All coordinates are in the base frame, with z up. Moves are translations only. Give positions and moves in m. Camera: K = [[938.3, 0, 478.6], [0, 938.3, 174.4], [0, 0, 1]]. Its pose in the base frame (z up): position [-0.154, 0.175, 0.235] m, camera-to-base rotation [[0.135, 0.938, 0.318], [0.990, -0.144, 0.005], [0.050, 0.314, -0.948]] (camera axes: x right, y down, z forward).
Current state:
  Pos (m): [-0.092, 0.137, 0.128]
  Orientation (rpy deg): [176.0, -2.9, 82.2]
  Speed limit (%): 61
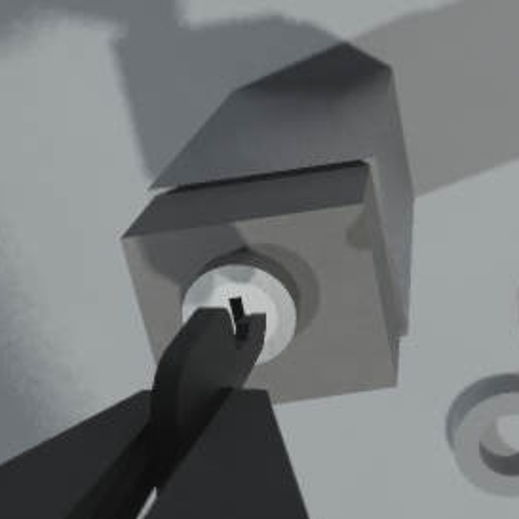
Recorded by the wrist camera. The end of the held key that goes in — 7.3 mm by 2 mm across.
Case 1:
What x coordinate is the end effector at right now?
-0.092 m
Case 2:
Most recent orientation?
[176.0, -2.9, 82.2]
